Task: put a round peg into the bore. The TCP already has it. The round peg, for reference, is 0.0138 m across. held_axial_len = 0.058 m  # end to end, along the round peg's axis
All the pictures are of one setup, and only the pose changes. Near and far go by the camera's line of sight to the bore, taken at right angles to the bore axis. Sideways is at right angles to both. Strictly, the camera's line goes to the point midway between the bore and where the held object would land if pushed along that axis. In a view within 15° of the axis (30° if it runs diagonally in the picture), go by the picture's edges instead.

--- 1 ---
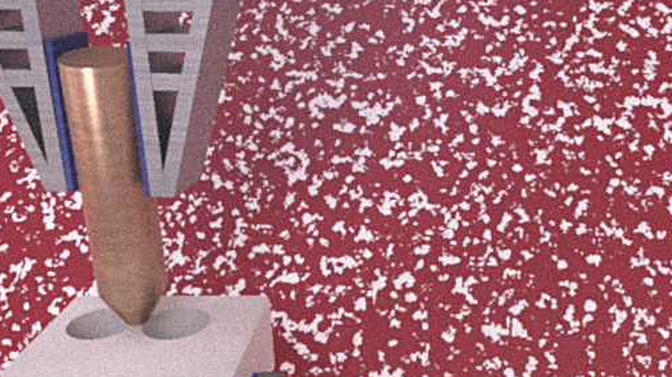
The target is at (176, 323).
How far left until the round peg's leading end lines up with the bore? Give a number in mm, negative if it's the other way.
-8
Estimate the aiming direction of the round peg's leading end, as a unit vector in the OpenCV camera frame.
[-0.04, 0.91, 0.42]
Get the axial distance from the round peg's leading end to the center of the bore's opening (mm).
1

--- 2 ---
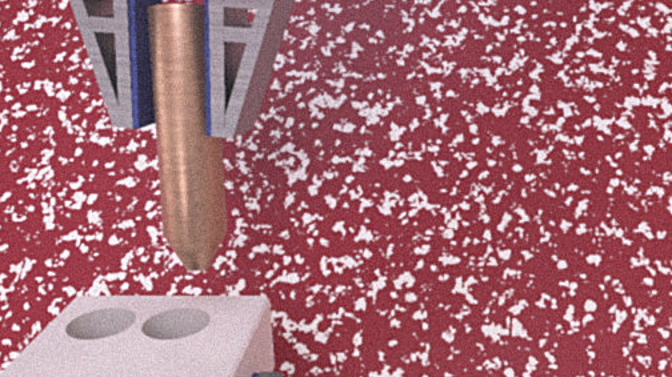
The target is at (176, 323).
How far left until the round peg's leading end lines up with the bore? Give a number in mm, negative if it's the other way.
6
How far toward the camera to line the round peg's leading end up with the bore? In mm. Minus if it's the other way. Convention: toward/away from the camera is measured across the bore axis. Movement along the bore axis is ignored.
11
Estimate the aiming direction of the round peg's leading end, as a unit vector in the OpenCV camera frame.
[0.04, 1.00, 0.09]
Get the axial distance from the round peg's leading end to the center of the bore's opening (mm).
7

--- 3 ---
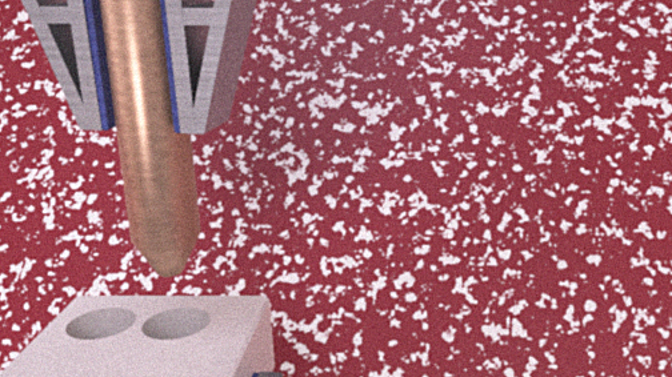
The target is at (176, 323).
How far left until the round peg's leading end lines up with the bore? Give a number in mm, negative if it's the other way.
0
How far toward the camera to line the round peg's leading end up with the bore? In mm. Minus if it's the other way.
0
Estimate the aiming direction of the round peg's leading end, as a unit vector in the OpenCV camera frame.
[0.01, 0.96, 0.29]
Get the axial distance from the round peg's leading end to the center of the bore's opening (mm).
12

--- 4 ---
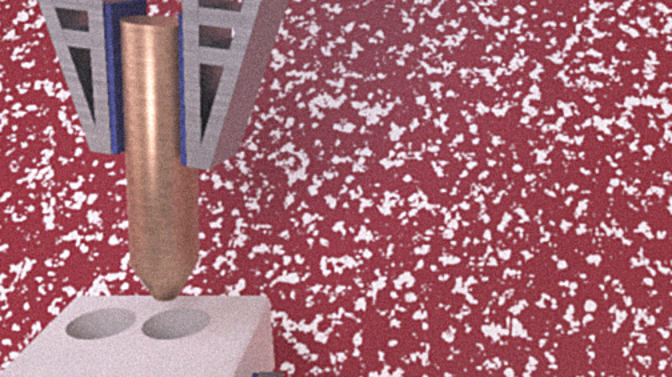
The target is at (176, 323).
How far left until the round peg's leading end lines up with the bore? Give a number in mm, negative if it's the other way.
-1
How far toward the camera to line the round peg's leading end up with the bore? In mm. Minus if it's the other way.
1
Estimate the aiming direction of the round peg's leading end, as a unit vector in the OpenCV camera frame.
[-0.08, 0.95, 0.30]
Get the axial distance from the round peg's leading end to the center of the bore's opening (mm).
6

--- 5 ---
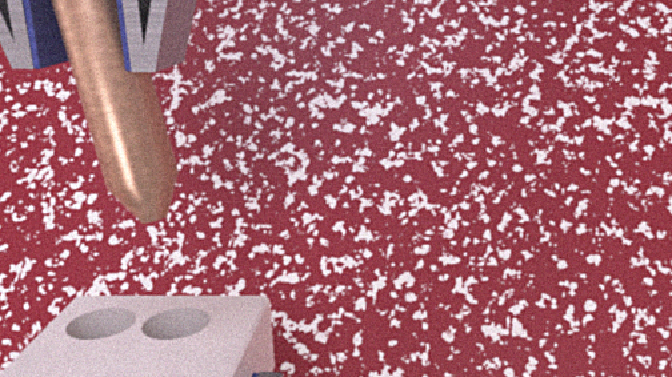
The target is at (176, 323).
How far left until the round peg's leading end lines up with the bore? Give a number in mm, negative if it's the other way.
-2
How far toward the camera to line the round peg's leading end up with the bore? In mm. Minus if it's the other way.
-3
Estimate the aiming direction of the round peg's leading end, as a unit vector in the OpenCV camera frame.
[0.23, 0.96, 0.13]
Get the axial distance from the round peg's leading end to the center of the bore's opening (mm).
25

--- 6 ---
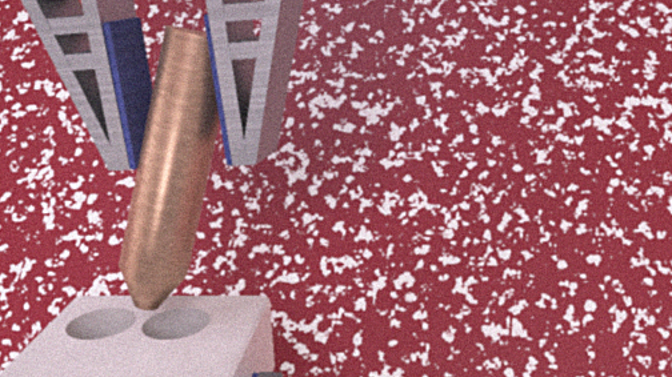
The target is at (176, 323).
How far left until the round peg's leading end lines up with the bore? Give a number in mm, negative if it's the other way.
-6
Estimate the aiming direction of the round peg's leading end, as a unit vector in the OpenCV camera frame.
[-0.24, 0.96, 0.15]
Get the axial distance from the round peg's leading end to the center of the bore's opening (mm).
5

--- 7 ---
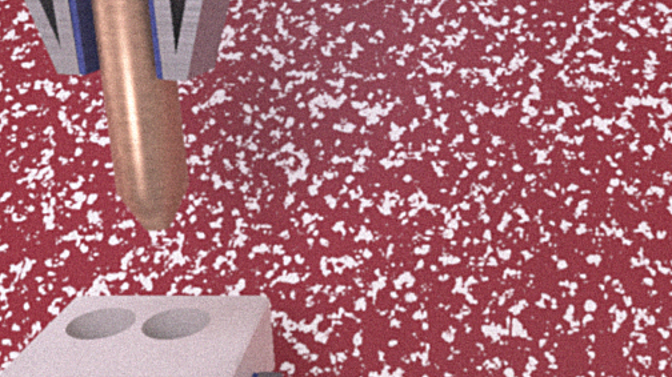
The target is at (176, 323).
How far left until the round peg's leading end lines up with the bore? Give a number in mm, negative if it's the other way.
-1
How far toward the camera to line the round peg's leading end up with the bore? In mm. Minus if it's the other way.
-2
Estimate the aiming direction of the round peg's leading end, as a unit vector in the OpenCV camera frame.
[0.04, 0.98, 0.21]
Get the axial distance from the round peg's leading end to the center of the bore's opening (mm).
23

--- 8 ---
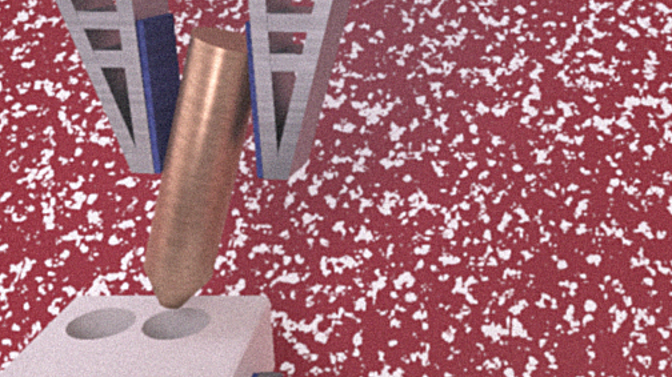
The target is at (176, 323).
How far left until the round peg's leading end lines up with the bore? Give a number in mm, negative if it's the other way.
-1
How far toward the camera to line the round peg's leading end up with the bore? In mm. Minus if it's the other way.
-2
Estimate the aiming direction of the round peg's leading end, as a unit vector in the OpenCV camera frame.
[-0.30, 0.90, 0.33]
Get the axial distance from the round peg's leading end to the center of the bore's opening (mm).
6
